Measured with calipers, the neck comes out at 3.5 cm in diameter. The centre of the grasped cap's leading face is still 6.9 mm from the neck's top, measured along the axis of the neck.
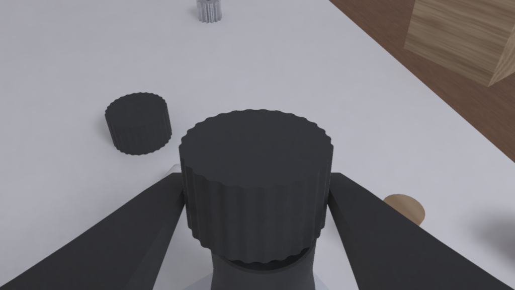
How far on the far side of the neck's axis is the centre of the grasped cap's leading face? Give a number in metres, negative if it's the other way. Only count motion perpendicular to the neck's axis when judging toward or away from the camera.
0.000
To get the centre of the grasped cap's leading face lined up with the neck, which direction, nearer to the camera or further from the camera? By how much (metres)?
0.000 m
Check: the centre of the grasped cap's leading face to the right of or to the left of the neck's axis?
left
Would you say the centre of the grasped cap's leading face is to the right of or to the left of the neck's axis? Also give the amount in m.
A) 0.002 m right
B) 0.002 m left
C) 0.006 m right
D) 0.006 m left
B
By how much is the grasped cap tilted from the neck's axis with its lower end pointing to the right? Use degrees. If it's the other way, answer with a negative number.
-1
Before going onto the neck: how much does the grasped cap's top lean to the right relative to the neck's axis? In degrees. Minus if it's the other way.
1
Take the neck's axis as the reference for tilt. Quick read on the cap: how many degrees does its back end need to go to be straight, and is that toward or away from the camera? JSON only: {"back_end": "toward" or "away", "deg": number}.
{"back_end": "toward", "deg": 10}
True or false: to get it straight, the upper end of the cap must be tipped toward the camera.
True
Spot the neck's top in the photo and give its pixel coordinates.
(262, 224)
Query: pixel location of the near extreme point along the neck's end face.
(263, 270)
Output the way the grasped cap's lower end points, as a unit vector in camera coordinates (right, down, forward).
[0.00, 0.86, 0.51]
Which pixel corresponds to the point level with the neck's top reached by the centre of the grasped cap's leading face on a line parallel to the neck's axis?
(256, 225)
